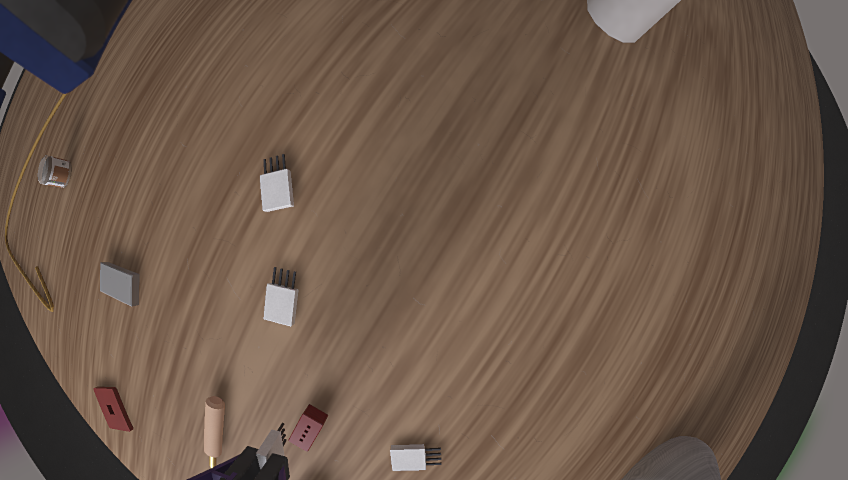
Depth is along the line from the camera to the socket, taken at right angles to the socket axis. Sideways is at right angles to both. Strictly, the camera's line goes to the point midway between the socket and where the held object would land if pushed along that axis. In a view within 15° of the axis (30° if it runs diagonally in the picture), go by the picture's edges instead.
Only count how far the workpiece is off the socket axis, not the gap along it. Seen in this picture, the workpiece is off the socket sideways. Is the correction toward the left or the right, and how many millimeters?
Toward the right, 8.8 mm

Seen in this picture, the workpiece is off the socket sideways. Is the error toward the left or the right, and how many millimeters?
Toward the left, 8.8 mm

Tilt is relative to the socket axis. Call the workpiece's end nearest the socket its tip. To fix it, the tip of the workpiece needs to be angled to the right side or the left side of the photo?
It needs to be angled to the right side.

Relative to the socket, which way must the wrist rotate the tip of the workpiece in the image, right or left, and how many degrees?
Right, 3 degrees

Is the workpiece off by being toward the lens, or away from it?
Toward the lens, 1.7 mm.

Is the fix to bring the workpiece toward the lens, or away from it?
Away from the lens, 1.7 mm.

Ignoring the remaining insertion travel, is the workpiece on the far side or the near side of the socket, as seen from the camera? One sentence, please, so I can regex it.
It is on the near side.

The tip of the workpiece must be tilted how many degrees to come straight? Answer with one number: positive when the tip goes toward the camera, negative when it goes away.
-5°

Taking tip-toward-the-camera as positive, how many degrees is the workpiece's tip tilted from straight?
5 degrees

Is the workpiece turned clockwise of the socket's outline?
No.

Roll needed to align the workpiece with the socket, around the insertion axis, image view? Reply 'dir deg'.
cw 25
